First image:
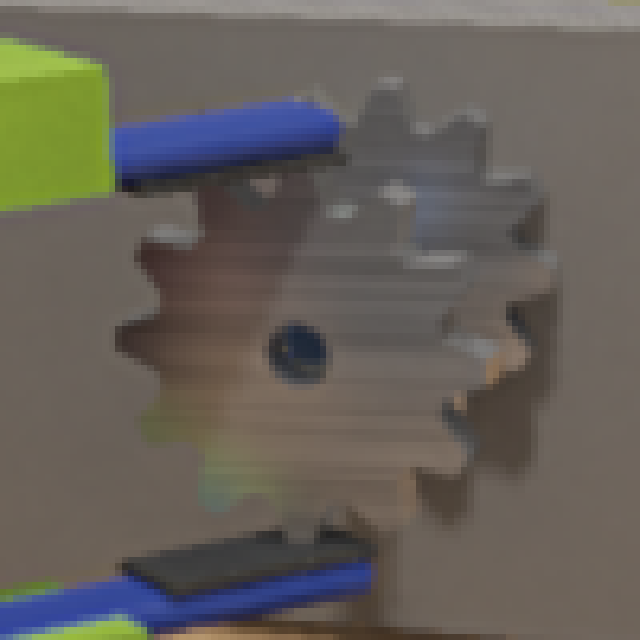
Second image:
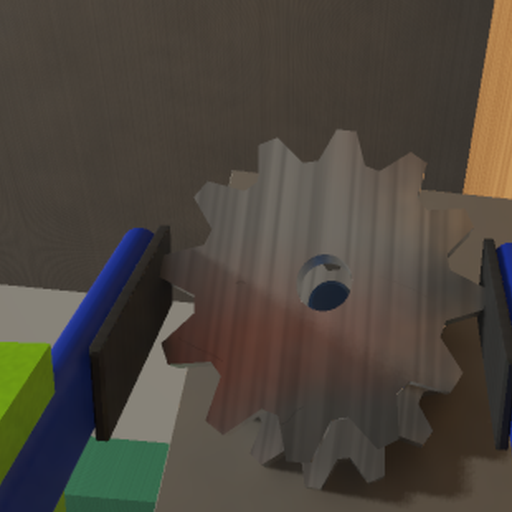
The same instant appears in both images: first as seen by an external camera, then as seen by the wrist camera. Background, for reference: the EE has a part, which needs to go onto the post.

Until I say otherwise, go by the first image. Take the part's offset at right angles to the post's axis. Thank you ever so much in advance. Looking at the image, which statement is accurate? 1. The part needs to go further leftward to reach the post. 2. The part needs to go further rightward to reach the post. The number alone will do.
1

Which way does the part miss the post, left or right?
right

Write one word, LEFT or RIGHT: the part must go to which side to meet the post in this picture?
LEFT

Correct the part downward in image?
Yes

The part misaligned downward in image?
No

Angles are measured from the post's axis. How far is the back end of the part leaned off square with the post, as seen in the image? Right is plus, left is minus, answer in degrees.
-6°

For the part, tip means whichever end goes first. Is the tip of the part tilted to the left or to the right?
The tip is tilted to the right.
